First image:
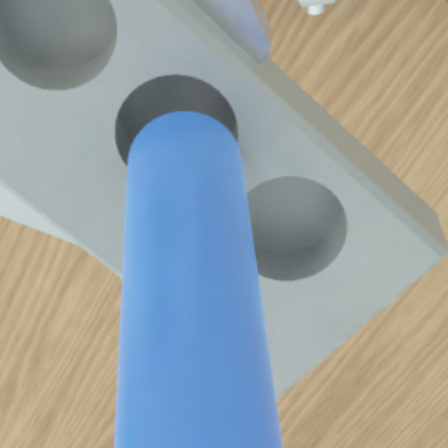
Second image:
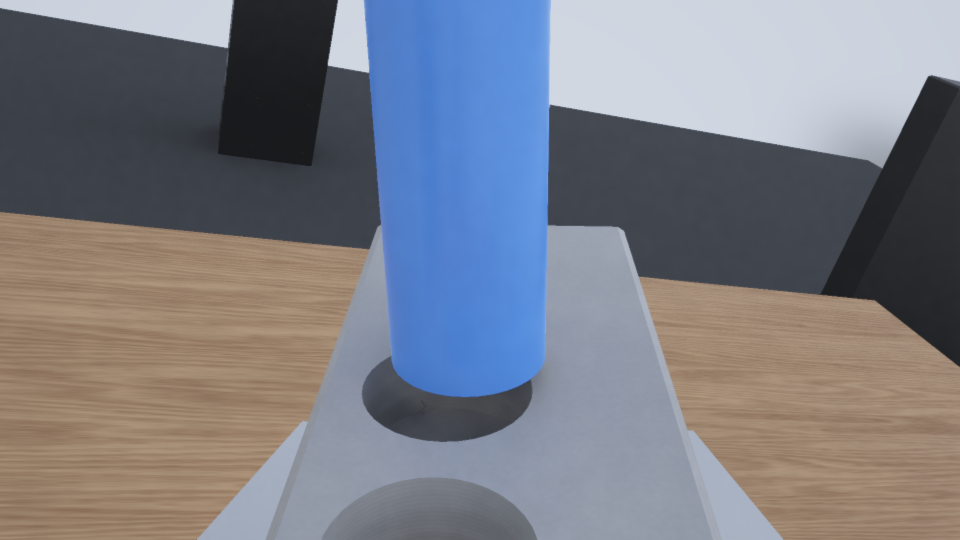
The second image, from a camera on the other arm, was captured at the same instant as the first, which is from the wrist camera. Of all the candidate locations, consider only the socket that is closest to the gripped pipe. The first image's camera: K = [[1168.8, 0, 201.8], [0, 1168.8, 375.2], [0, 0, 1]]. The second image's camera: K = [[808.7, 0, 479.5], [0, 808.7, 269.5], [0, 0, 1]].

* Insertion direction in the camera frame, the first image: [0.01, -0.57, 0.82]
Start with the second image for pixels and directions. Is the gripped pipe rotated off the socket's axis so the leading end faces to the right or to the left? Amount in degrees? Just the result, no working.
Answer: 1.5° right
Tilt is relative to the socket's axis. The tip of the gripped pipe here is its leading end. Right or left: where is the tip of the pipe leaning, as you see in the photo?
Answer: right
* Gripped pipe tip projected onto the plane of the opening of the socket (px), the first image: (184, 159)
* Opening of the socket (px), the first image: (176, 134)
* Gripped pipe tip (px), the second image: (468, 353)
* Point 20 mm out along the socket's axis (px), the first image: (173, 181)
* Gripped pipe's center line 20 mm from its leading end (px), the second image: (464, 219)
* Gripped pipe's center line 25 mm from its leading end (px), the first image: (187, 227)
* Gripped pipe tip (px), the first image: (184, 165)
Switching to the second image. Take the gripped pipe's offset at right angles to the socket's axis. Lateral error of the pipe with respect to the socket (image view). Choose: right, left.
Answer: Right
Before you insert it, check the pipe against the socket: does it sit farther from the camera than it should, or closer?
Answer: Farther
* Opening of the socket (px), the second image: (447, 387)
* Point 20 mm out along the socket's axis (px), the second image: (445, 254)
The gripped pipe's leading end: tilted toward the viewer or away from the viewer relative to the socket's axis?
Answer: Toward
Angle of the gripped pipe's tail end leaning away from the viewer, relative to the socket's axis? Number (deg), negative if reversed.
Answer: 1.6
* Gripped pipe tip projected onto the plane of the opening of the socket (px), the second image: (468, 369)
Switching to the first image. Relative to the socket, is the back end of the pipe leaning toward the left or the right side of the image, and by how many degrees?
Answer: Toward the right side, 2.2 degrees
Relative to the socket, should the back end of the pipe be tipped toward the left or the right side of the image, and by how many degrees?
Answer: Toward the left side, 2.2 degrees
